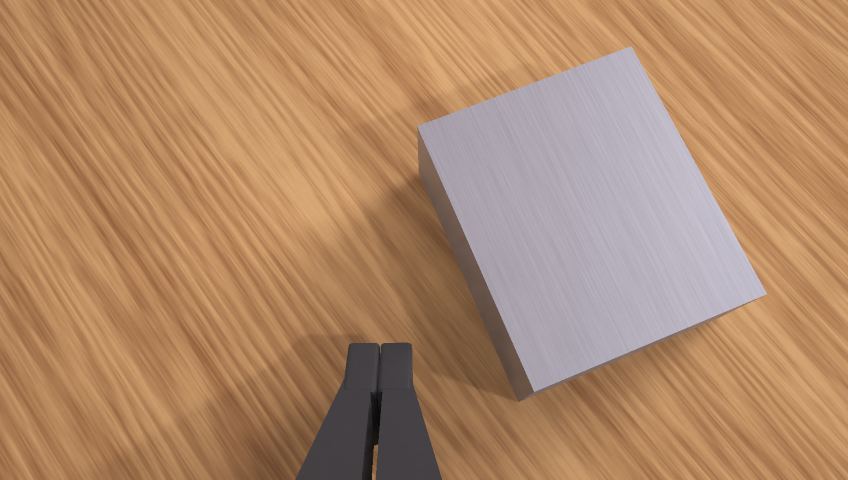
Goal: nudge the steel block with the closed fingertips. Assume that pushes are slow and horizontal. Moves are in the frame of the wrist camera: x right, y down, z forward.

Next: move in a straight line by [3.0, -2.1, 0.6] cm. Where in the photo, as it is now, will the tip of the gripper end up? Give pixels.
[515, 271]

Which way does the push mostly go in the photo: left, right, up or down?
right

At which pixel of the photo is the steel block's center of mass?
[574, 226]

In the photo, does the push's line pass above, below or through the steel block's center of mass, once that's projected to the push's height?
Through it

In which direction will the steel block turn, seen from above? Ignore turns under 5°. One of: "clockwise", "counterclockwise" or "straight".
straight

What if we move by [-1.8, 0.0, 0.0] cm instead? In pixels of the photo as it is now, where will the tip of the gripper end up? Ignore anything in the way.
[299, 369]

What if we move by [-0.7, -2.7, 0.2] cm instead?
[349, 248]

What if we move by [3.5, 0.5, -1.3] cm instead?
[548, 407]

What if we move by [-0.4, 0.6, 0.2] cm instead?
[362, 395]
